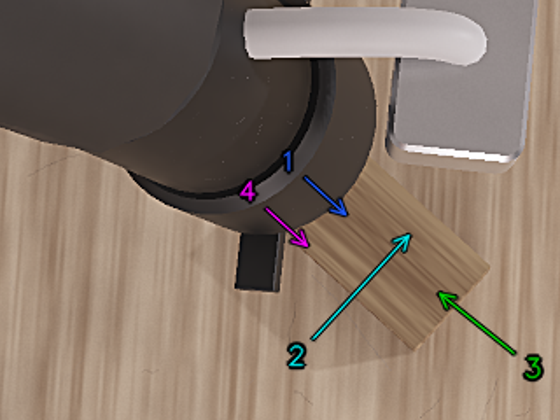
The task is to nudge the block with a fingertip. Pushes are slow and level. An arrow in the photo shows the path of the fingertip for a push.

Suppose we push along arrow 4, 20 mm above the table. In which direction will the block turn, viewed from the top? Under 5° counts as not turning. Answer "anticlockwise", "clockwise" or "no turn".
anticlockwise
